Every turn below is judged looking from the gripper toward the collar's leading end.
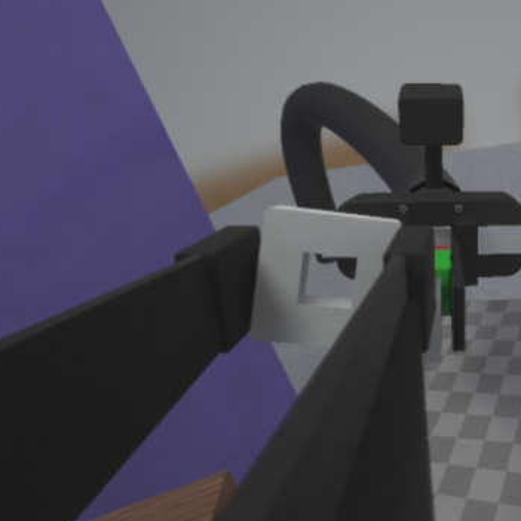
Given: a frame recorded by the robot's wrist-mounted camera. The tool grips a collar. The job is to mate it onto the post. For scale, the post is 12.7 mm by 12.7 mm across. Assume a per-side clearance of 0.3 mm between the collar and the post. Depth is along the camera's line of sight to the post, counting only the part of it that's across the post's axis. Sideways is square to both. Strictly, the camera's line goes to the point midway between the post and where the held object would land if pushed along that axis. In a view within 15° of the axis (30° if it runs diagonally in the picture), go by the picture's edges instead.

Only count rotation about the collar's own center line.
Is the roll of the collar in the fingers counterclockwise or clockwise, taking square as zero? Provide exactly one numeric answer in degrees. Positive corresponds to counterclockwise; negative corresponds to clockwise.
-8
